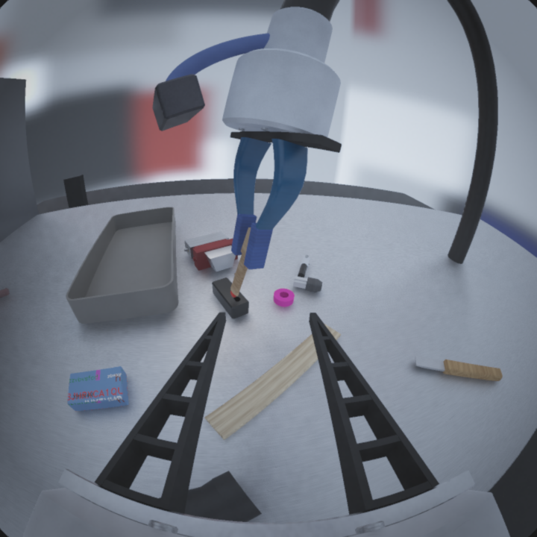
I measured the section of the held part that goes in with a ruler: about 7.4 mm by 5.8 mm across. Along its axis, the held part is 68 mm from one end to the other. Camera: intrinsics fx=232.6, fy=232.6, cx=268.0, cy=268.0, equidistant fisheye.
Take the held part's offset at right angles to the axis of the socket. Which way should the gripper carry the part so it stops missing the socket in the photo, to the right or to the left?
It should carry it to the right.

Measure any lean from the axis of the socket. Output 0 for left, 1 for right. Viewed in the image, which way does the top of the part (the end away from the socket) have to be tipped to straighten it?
0
